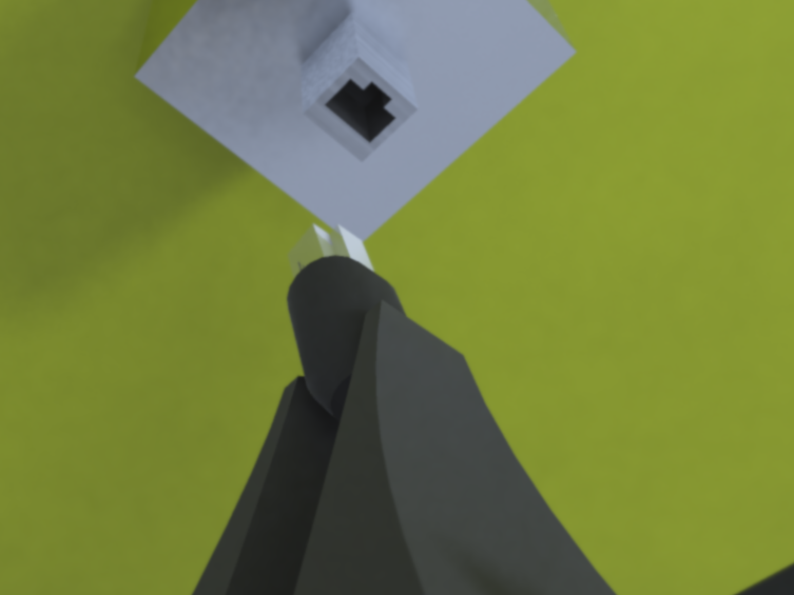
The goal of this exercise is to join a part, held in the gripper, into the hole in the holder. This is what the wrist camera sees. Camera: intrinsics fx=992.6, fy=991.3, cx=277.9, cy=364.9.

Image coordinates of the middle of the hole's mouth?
(360, 111)

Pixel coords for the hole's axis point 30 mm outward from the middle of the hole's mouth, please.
(372, 195)

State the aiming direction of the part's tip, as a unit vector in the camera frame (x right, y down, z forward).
[-0.11, -0.54, 0.83]

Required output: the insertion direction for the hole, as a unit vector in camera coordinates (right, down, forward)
[0.00, -0.66, 0.75]

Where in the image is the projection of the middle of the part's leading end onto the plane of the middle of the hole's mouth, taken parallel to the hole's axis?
(319, 138)

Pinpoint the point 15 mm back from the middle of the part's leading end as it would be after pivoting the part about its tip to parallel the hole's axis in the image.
(331, 314)

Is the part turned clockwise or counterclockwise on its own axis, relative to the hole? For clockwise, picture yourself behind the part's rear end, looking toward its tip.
counterclockwise

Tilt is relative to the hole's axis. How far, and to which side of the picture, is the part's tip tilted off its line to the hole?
7° to the left

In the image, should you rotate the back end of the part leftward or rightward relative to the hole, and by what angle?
Leftward, 7°

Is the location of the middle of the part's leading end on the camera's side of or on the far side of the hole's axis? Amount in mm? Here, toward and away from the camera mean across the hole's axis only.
4.4 mm to the far side

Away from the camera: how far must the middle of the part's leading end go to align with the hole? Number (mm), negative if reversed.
-4.4

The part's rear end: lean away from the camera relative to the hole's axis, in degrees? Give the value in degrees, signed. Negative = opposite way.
-7

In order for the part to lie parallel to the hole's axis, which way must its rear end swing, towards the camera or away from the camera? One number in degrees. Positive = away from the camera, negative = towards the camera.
7

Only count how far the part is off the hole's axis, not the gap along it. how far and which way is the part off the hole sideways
8.3 mm left

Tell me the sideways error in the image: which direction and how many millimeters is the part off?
Left, 8.3 mm
